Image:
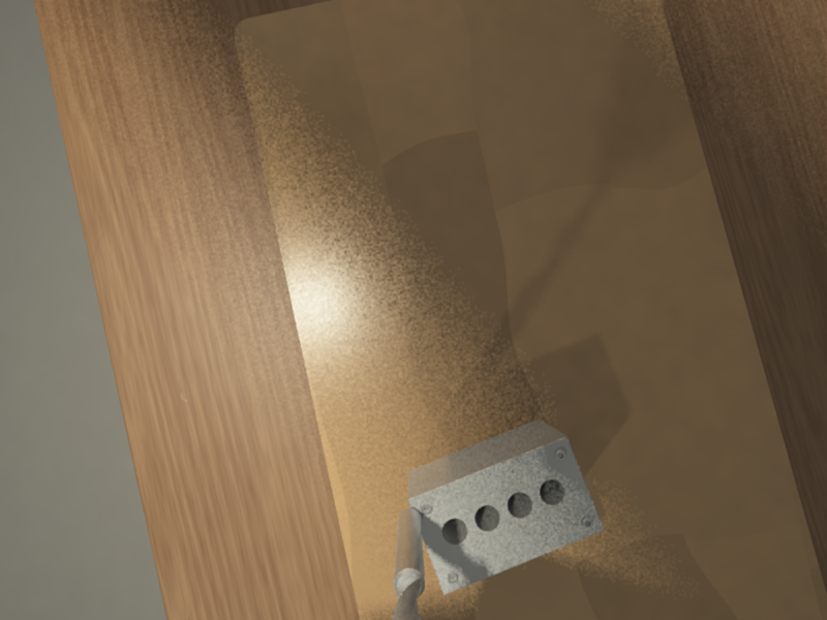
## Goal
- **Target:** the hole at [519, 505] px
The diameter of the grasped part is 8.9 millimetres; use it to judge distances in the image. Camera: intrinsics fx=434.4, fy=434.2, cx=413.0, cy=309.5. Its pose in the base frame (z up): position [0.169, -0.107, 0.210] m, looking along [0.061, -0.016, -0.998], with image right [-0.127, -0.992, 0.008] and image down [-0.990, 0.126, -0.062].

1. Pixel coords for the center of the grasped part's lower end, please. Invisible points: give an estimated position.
[409, 519]
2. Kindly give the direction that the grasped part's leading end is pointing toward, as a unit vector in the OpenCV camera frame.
[-0.01, 0.06, 1.00]
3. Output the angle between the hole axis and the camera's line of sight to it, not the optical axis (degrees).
24
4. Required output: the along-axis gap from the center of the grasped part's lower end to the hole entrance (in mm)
1
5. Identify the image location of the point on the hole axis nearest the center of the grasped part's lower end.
[520, 506]
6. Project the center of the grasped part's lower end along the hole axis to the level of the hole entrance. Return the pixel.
[409, 517]
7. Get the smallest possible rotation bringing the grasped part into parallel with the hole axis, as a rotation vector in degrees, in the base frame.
[0, 0, 0]
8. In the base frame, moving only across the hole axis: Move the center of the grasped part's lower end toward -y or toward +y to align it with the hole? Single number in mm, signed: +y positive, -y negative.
-43
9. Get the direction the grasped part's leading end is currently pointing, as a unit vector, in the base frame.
[0.00, 0.00, -1.00]
